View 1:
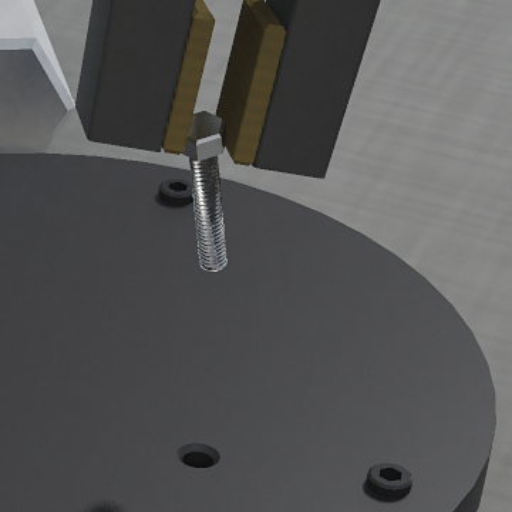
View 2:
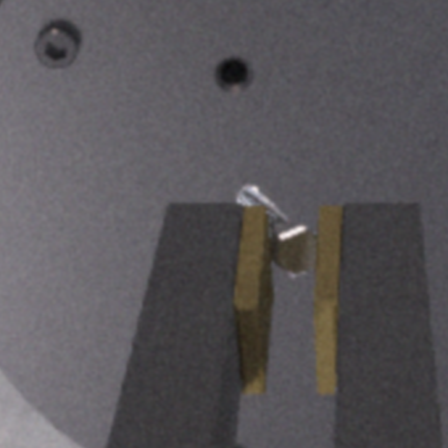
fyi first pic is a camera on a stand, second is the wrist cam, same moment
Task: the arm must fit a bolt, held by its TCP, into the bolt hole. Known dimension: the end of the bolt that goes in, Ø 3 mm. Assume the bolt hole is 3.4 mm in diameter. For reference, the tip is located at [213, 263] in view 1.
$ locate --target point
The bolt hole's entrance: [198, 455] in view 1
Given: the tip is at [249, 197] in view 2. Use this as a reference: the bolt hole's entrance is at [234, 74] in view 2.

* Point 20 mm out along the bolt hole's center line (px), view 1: [215, 301]
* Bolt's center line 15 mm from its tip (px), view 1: [203, 157]
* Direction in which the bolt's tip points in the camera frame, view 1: [0.15, 0.70, 0.69]
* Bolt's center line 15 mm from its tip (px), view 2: [287, 239]
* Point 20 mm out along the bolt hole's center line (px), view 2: [247, 151]
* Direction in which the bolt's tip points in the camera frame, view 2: [-0.34, -0.33, 0.88]
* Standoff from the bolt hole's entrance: 21.9 mm
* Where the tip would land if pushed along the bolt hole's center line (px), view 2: [235, 110]
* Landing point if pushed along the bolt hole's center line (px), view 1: [194, 431]
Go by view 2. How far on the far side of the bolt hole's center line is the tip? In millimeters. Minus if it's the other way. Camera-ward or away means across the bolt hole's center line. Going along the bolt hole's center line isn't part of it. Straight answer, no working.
+4.7
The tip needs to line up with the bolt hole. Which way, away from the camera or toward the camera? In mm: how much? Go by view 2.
Toward, 4.7 mm
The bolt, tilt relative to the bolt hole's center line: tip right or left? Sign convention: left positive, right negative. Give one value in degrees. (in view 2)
+12
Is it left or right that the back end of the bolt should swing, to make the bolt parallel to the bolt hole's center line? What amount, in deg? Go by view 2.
Left, 12°
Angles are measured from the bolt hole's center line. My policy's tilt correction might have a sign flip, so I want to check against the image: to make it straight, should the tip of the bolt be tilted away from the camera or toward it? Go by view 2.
The tip should be tilted toward the camera.
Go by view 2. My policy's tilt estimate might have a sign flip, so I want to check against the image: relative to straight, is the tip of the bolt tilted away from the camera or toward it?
The tip is tilted away from the camera.
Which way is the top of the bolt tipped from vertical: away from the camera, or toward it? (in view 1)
toward
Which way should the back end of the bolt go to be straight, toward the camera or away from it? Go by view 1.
Away from the camera, by 13°.
